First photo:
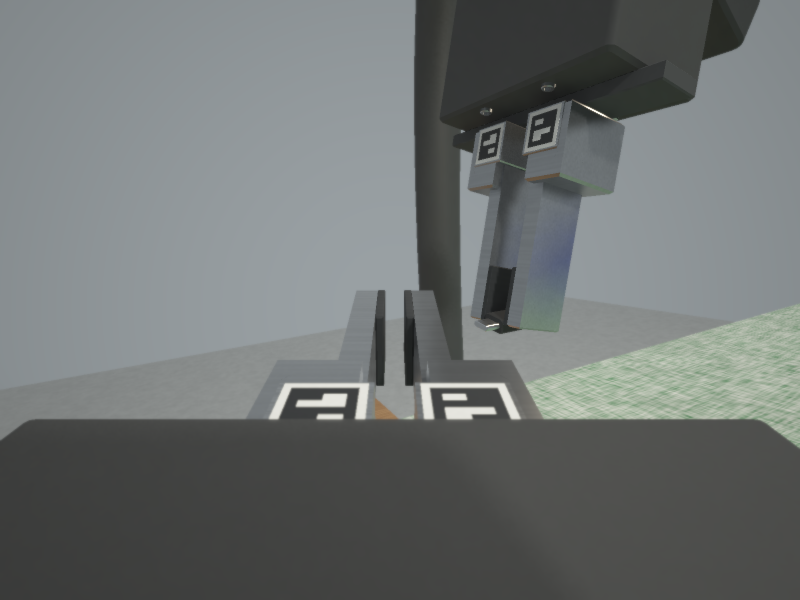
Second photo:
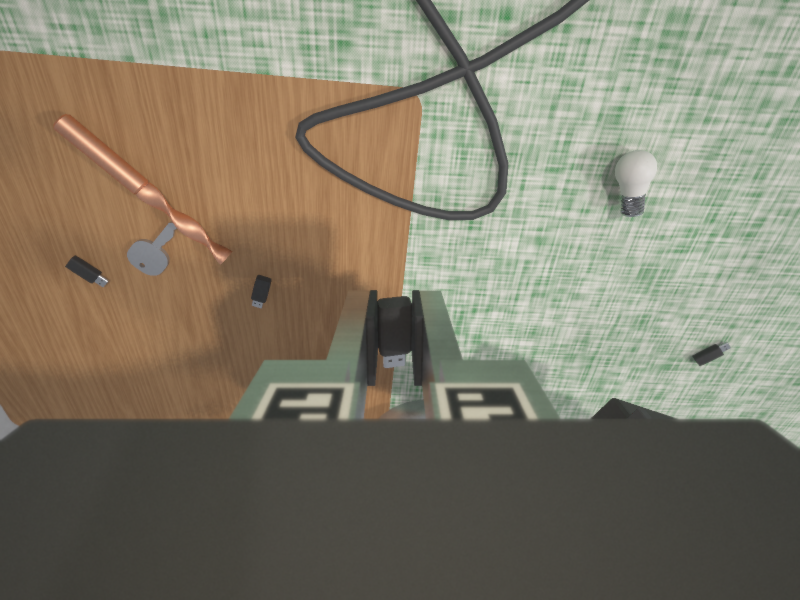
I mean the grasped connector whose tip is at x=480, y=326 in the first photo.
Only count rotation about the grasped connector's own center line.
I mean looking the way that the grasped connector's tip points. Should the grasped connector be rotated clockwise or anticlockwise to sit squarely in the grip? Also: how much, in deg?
clockwise, 11°
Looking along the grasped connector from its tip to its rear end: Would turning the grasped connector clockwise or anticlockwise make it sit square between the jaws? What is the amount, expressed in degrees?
anticlockwise, 11°
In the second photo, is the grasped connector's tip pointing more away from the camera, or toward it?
away
